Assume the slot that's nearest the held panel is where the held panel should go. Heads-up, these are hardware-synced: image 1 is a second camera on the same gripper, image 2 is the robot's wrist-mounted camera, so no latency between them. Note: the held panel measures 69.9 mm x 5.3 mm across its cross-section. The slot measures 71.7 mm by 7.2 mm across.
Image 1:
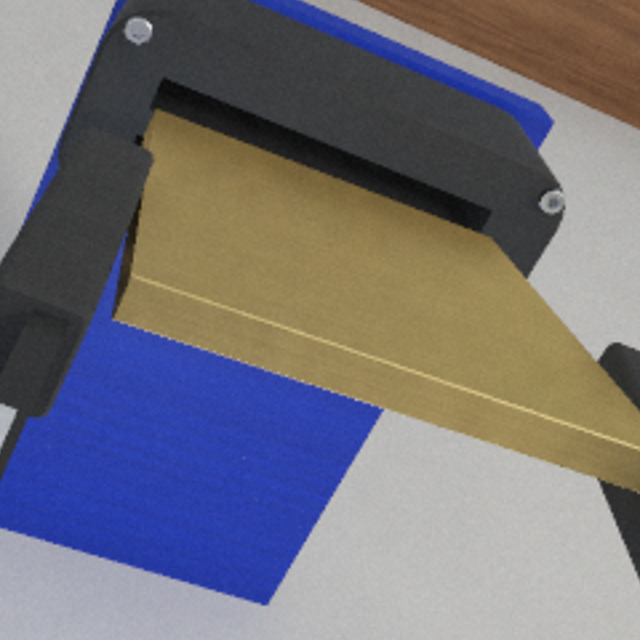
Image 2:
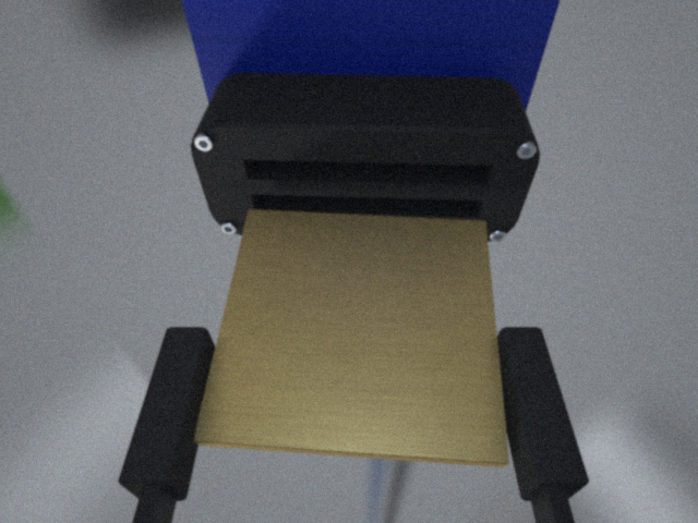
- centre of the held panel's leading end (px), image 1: (325, 188)
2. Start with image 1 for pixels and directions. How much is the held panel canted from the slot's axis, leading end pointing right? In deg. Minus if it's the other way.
-7
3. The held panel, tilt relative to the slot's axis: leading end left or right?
left
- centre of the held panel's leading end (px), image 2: (365, 220)
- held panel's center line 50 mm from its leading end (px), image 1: (385, 324)
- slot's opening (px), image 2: (366, 206)
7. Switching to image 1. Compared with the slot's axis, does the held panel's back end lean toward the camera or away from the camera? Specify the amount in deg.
toward, 7°
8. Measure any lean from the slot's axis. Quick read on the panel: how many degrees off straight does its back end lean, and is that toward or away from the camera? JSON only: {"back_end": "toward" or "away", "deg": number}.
{"back_end": "toward", "deg": 7}
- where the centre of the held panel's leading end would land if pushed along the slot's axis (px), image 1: (322, 168)
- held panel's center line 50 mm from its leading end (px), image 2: (354, 385)
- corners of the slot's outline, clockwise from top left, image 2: (250, 194), (483, 200), (479, 217), (254, 211)
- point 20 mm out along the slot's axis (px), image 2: (364, 253)
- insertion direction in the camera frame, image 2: [0.04, -0.75, 0.66]
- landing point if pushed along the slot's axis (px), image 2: (366, 202)
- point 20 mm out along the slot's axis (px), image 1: (333, 214)
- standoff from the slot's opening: 0.81 cm
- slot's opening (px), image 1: (326, 161)
